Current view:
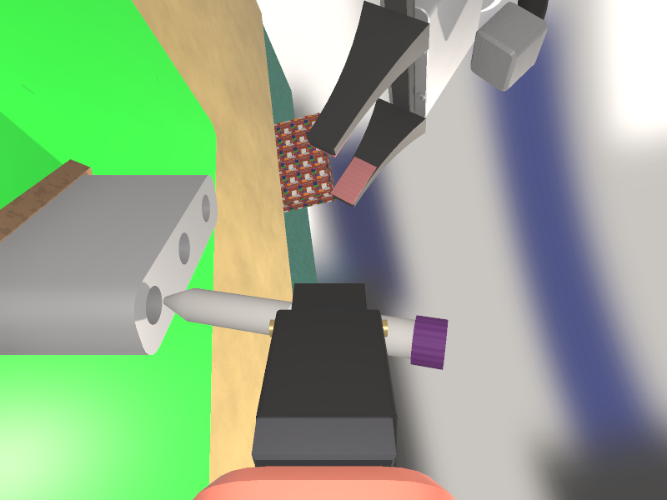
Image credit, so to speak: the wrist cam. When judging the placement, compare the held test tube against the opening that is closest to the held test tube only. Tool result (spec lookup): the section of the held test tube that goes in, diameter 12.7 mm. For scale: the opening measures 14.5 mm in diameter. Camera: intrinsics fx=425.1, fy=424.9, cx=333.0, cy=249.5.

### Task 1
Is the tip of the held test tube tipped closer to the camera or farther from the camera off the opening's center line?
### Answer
Farther
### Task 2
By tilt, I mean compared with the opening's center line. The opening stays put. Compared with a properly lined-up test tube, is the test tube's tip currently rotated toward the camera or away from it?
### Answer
The tip is rotated 14° away from the camera.
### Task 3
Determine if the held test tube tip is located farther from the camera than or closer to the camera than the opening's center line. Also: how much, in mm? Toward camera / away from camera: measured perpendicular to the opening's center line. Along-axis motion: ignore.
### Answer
3.7 mm farther
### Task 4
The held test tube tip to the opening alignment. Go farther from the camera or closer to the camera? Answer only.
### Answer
Closer
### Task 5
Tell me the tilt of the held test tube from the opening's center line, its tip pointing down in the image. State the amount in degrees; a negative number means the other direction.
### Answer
-8
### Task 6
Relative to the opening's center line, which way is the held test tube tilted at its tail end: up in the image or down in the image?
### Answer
Down
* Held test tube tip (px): x=165, y=300
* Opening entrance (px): x=154, y=305
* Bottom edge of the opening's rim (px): x=153, y=324
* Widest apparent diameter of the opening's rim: 39 px
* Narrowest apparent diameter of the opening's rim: 16 px
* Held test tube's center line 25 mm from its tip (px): x=224, y=309
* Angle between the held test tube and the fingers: 75°
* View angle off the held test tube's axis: 55°
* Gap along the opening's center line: 2.8 mm
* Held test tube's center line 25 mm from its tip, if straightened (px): x=231, y=300
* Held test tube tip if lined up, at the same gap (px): x=161, y=305
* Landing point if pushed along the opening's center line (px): x=158, y=300
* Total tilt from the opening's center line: 16°
